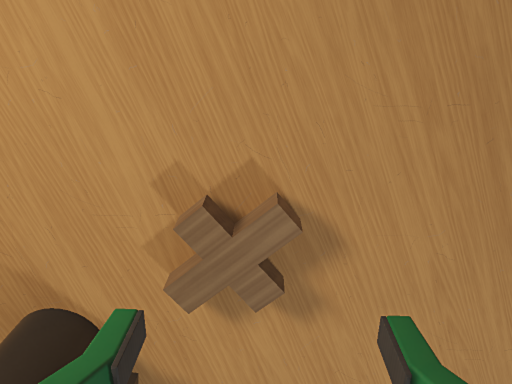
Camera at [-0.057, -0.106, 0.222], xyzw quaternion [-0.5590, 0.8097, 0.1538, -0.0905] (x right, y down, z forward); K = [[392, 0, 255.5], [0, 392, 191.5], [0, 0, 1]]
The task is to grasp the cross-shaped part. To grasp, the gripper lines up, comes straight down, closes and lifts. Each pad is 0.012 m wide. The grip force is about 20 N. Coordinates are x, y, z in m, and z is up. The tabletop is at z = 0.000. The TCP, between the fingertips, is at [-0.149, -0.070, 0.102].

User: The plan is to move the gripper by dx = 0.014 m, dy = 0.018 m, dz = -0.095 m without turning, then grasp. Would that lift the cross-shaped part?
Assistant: No.
